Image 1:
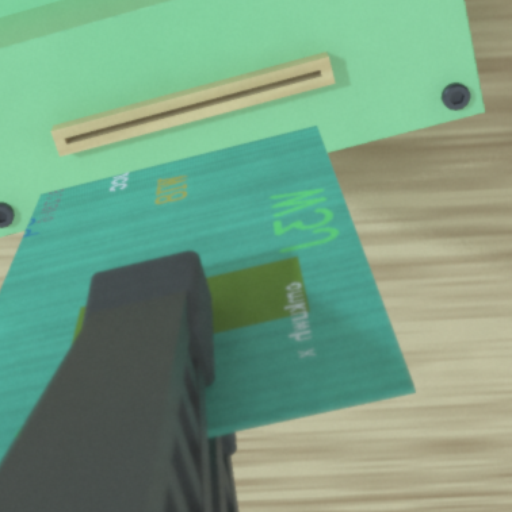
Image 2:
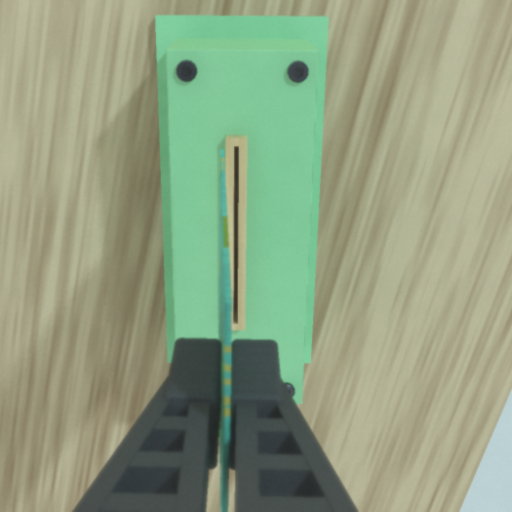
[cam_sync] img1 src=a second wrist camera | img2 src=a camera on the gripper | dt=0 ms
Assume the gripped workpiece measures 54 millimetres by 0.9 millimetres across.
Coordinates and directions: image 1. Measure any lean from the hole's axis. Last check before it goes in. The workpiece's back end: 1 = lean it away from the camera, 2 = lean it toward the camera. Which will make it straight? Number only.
1
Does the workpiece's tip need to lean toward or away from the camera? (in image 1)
It needs to lean toward the camera.
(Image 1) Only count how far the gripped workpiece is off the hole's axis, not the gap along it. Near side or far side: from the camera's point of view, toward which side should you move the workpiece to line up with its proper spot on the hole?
Near side
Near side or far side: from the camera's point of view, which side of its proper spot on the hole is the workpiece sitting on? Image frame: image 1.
Far side
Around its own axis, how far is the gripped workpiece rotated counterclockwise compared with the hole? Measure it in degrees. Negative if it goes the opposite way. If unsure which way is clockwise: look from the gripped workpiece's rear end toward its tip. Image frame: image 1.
-0.7
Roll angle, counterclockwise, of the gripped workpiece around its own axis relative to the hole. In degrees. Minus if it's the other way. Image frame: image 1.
-0.7
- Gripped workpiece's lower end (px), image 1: x=177, y=162
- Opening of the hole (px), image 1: x=191, y=107
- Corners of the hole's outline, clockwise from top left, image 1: x=68, y=137, x=316, y=71, x=317, y=77, x=70, y=143
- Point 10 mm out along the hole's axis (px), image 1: x=191, y=124
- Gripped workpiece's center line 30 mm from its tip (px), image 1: x=172, y=226
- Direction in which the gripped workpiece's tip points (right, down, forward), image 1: [0.02, -0.33, 0.94]
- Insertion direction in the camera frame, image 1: [0.01, -0.35, 0.93]
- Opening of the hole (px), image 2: x=235, y=239
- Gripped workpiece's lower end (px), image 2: x=221, y=250
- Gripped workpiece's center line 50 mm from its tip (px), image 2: x=223, y=345
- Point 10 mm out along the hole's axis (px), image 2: x=235, y=252
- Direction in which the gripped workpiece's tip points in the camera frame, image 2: [-0.03, -0.36, 0.93]
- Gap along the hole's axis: 18.2 mm
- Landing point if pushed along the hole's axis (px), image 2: x=222, y=226
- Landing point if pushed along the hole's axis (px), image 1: x=178, y=129
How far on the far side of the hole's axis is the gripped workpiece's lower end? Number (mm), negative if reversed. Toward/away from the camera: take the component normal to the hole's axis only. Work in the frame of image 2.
-3.7
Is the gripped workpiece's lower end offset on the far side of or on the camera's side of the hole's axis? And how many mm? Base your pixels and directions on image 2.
Camera's side, 3.7 mm
